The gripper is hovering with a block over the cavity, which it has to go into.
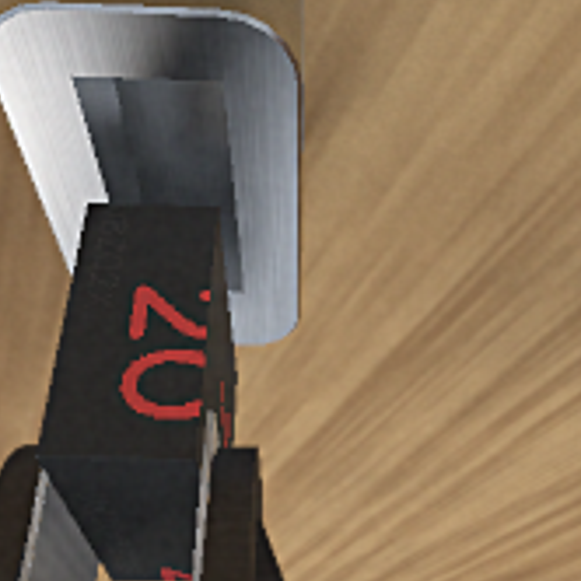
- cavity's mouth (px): (172, 201)
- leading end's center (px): (173, 301)
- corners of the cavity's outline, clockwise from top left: (71, 76), (223, 81), (244, 291), (134, 289)
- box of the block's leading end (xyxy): [87, 202, 237, 375]
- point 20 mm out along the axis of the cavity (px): (156, 331)
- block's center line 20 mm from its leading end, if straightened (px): (159, 431)
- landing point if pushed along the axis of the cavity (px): (178, 260)
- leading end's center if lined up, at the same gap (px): (166, 245)

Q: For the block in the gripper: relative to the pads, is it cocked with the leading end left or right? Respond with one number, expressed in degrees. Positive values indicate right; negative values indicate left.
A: 0

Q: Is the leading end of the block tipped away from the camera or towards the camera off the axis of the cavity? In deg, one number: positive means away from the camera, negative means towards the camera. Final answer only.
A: 3

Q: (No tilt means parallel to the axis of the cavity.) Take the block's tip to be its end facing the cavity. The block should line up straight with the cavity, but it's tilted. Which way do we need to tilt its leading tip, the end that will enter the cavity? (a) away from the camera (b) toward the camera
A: b

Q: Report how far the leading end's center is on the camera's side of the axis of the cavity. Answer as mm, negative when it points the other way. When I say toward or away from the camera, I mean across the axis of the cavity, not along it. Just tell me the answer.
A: -11
